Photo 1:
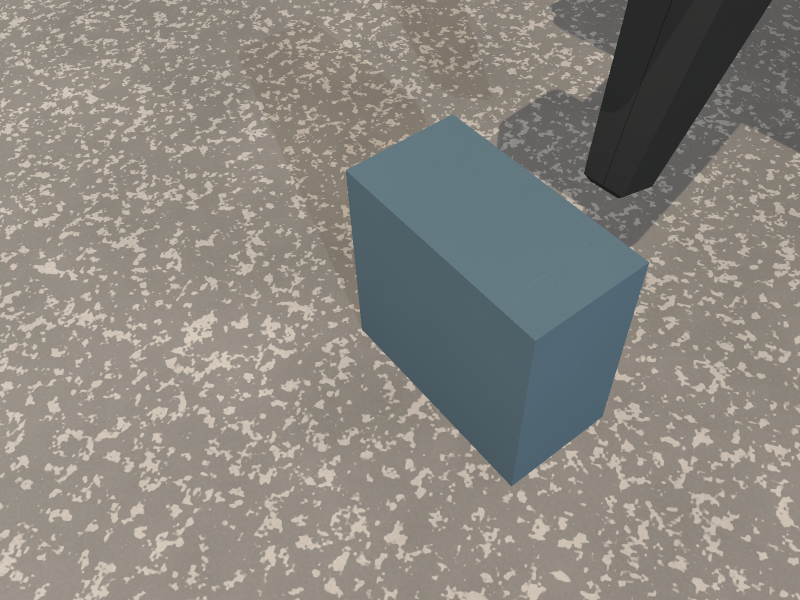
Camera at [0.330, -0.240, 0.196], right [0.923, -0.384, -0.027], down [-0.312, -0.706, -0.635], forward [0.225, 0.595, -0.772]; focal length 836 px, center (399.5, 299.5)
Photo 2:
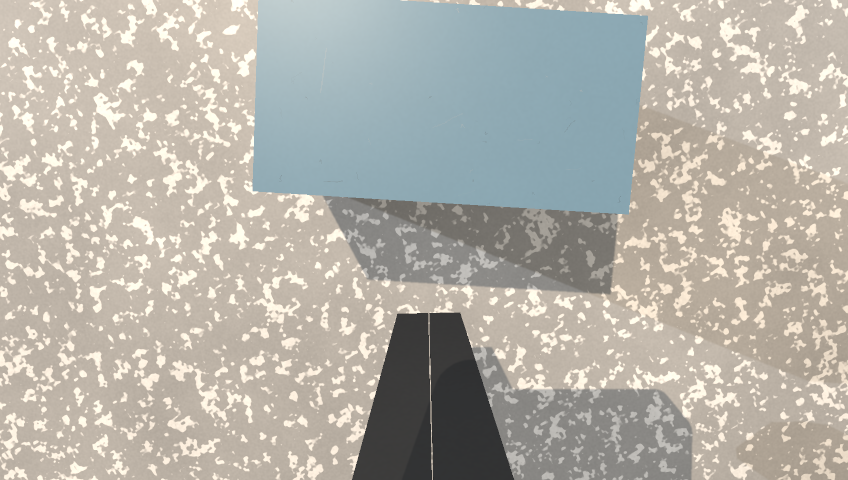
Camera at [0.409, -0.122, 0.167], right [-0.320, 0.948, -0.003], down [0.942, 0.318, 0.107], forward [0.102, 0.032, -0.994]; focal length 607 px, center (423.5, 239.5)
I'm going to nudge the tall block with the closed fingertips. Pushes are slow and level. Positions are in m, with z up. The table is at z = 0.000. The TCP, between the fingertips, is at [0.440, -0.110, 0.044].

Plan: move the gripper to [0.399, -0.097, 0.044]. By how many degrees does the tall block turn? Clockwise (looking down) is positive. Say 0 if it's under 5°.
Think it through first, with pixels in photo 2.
The push goes from [429, 338] to [557, 168].
In photo 2, it goes mostly up.
The center of mass is at [442, 121]. Projected to the push's height, it's at [443, 115].
The push's line passes right of the center of mass.
Pushing up, right of the center of mass, turns it counterclockwise.
Answer: -22
